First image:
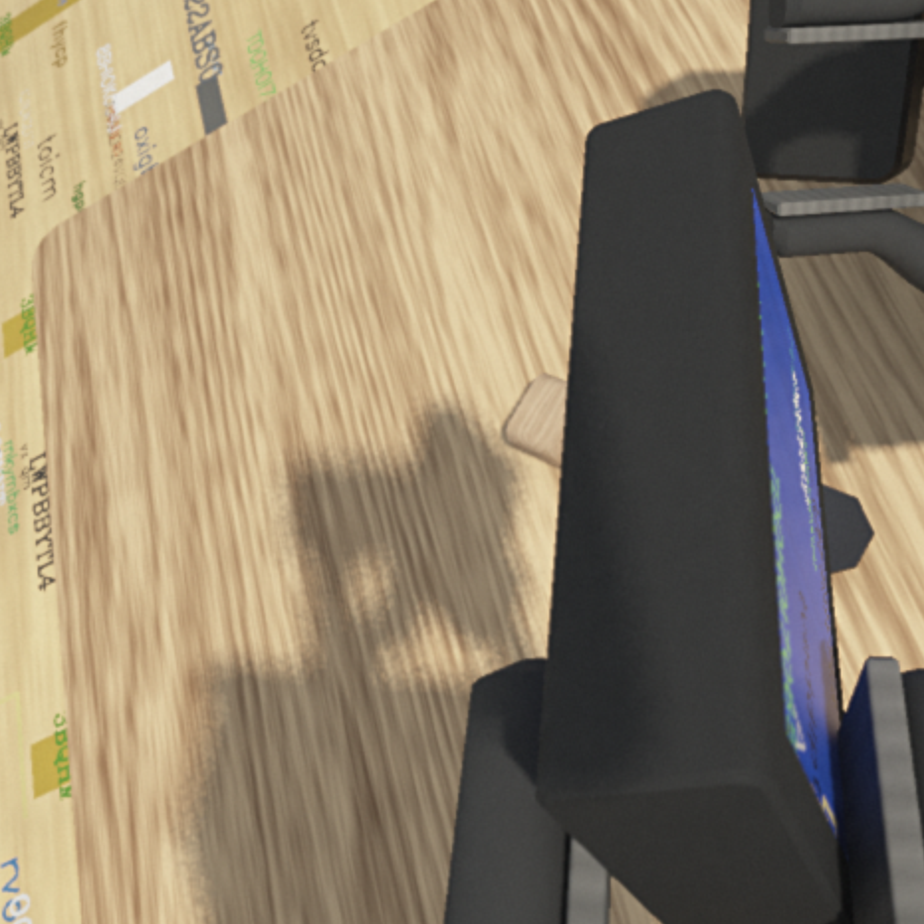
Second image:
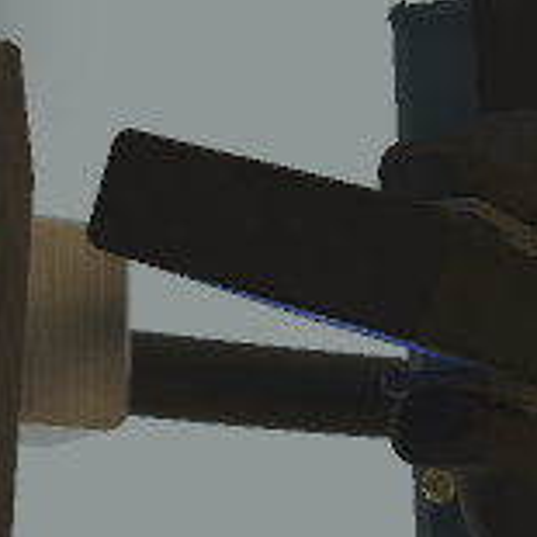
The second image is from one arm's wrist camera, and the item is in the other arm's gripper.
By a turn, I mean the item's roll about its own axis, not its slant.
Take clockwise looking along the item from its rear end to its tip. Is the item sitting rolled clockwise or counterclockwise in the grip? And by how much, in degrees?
Counterclockwise, 18°
